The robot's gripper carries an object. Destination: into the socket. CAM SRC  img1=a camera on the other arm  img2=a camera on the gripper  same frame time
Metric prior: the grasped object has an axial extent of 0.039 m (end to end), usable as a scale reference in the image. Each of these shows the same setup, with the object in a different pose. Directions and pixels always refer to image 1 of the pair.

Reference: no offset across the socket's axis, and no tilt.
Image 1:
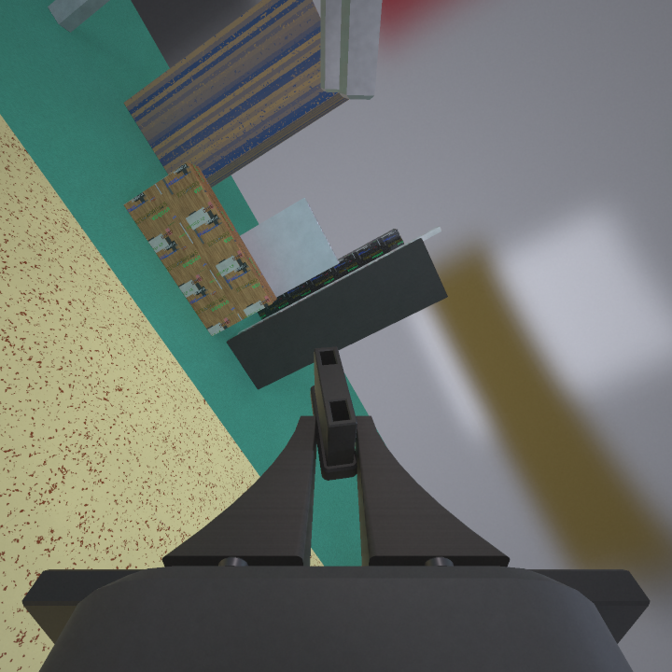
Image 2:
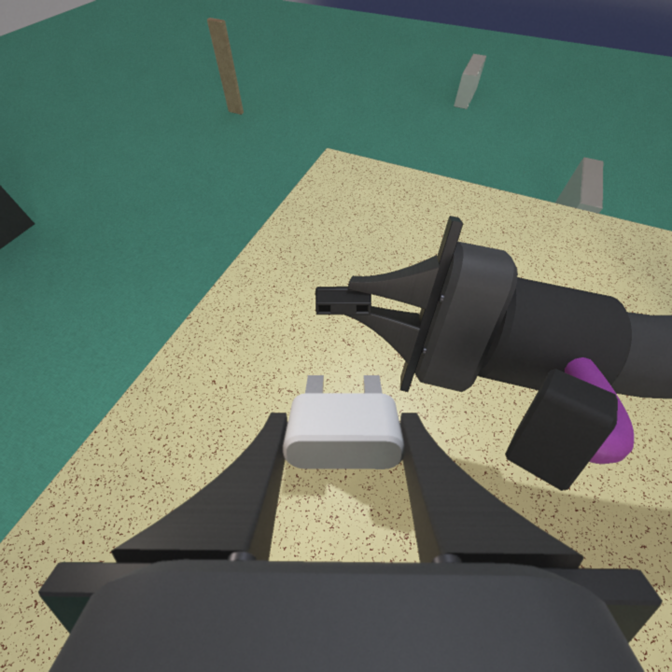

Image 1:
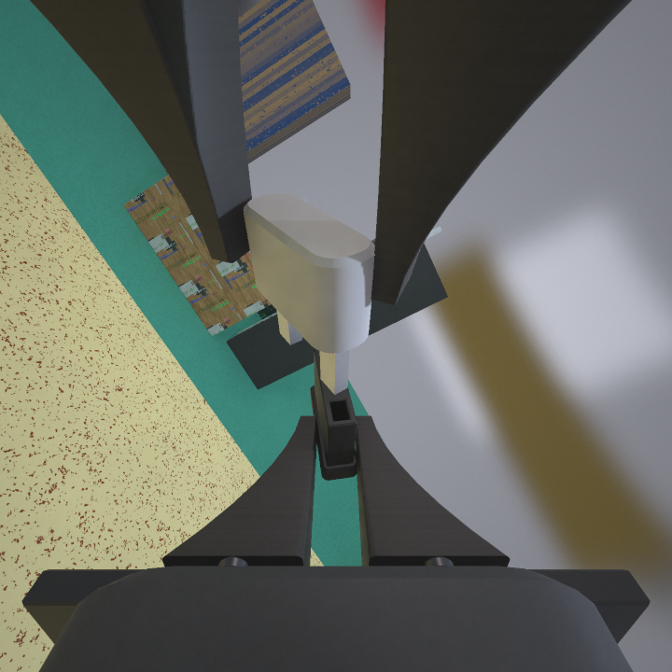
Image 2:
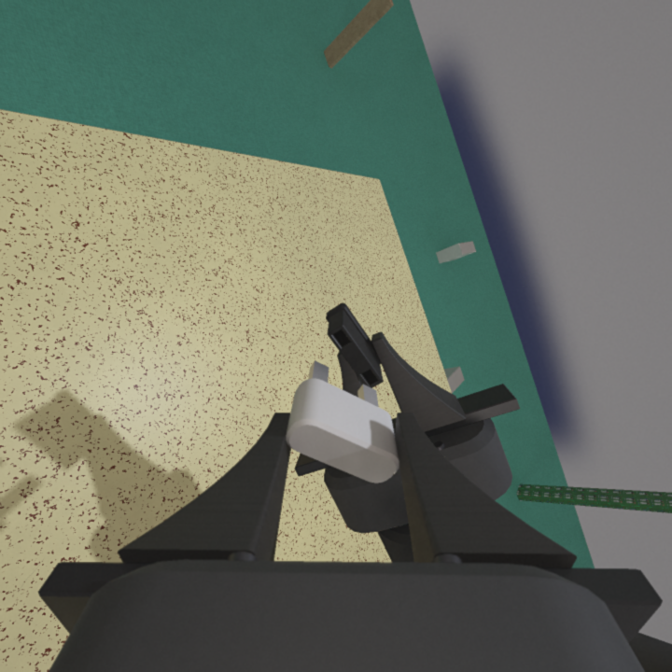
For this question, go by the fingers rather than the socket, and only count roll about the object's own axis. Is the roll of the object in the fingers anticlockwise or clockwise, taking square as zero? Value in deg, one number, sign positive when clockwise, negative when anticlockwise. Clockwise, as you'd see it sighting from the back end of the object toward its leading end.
31

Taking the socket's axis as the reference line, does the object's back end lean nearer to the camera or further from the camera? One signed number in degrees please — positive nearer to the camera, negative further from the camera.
4

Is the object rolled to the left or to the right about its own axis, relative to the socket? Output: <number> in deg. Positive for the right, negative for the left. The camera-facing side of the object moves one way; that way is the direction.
26

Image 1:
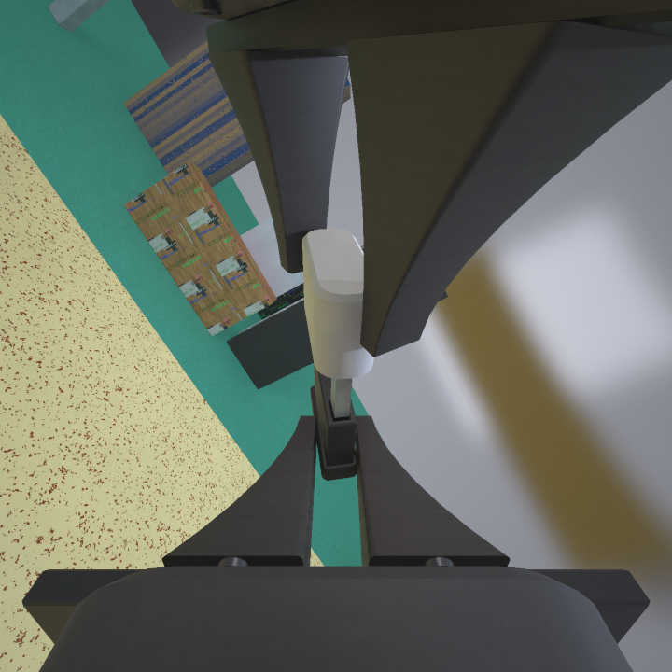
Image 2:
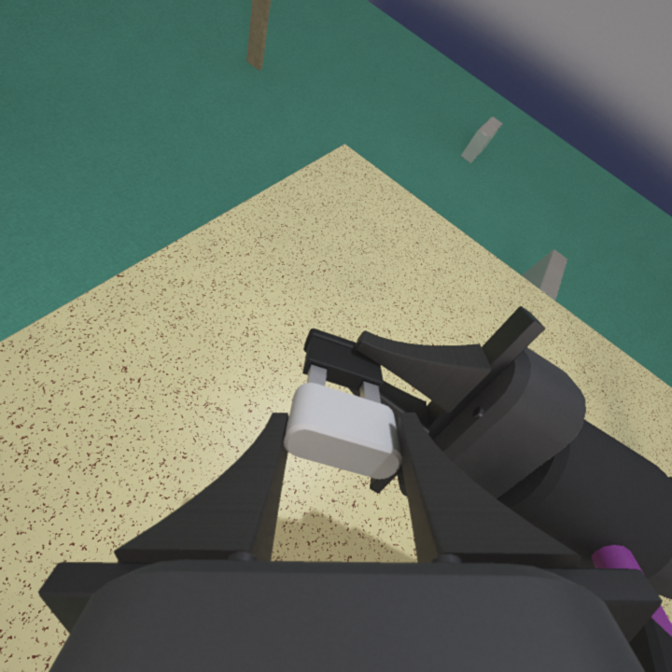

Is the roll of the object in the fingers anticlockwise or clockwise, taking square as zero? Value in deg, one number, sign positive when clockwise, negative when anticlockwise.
21

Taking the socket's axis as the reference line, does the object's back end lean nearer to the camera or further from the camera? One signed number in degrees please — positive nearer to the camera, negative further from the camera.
0

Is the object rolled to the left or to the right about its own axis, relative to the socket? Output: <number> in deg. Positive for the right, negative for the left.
0

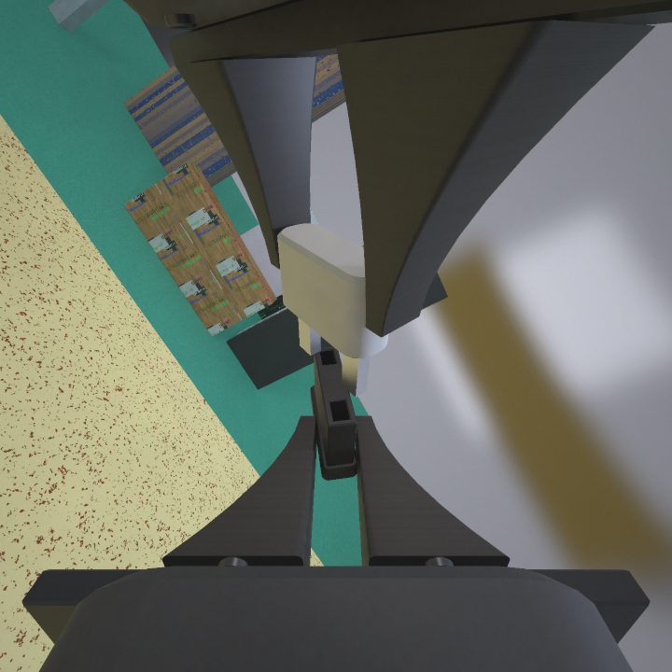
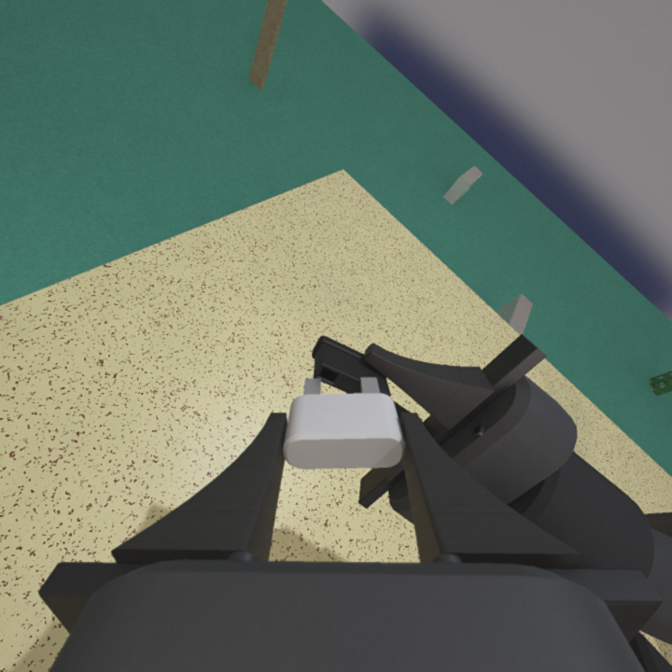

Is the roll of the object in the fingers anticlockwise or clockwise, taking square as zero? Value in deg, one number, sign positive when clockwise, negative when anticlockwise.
0

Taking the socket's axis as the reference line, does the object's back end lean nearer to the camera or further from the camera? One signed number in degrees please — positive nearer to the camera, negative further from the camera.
0

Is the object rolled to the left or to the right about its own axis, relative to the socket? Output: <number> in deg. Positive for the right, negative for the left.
29
